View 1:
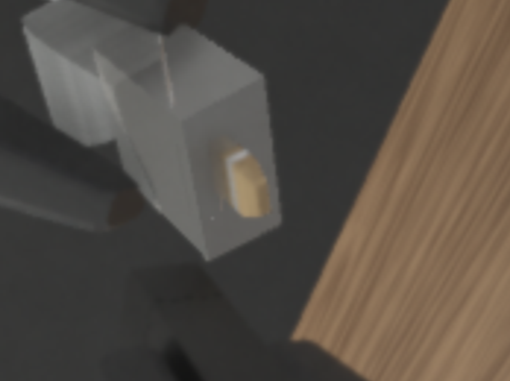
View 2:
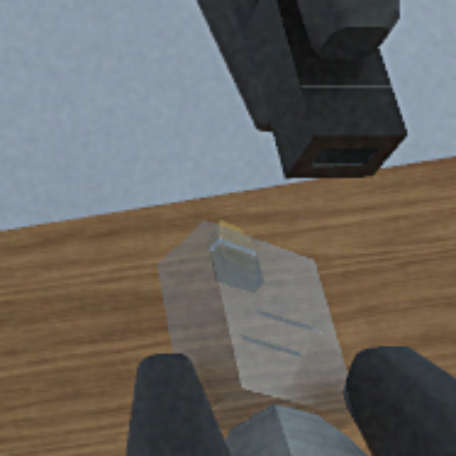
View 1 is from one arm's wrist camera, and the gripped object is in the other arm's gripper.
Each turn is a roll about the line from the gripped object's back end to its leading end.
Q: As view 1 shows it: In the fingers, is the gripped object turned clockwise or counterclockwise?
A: Counterclockwise
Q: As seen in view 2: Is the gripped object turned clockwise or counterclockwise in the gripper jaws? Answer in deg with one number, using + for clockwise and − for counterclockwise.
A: 29
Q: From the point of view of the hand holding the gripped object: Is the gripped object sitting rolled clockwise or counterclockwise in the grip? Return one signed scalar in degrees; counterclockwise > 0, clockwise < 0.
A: -29
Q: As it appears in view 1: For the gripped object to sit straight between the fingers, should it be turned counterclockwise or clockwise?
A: Clockwise
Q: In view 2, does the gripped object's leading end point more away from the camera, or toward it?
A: Away
